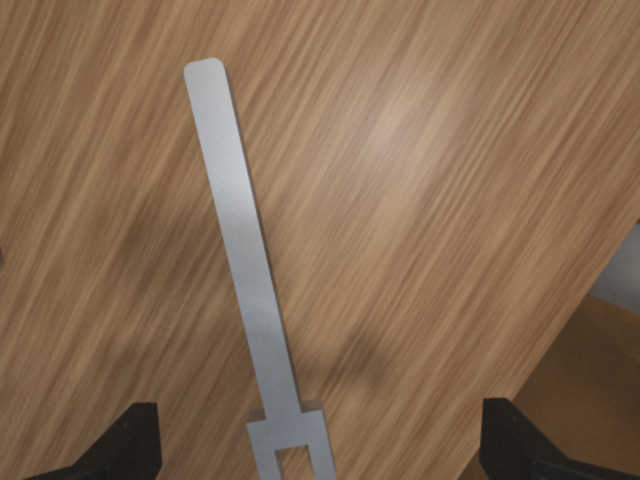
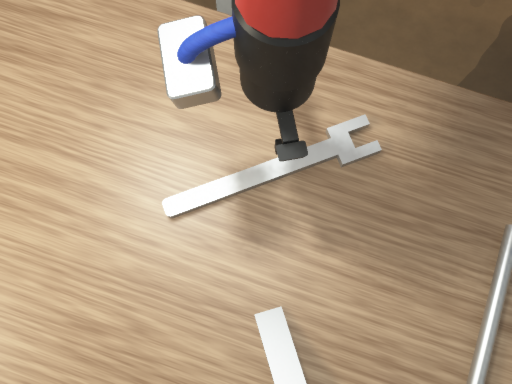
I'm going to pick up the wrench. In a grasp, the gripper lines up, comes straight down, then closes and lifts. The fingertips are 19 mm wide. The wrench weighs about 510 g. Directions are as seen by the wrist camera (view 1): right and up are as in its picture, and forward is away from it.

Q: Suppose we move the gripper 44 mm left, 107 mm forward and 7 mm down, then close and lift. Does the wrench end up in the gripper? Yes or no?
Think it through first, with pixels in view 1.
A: Open fingertips: [167, 345] and [319, 343]
Their height above the table: 6 mm
Way in: clear.
The fingers overlap it by 6 mm from their tips.
Width at the pads: 22 mm
Once gripped, the pads press on it about 5° from head-on.
Weight: about 510 g
Center of mass: [261, 309], 20 mm horizontally from the middle of where it's gripped
The pads can hold that.
Answer: Yes
